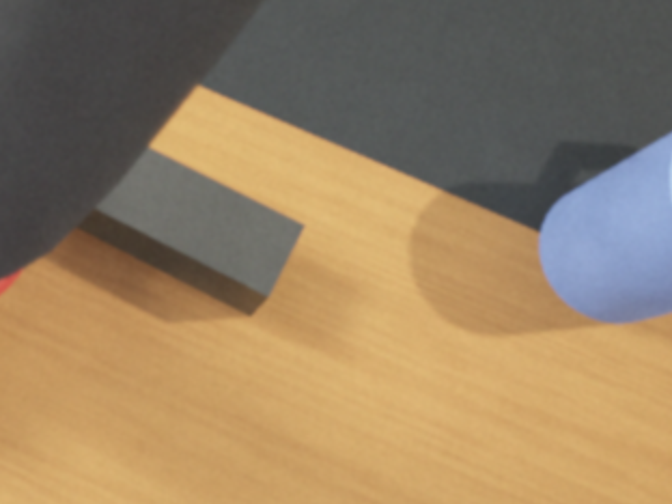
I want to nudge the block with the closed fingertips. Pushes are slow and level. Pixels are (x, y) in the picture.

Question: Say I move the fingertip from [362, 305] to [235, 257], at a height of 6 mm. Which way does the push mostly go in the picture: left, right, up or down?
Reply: left

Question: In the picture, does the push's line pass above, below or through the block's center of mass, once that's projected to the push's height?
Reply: Through it

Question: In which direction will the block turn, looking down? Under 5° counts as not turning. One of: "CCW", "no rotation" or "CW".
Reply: no rotation
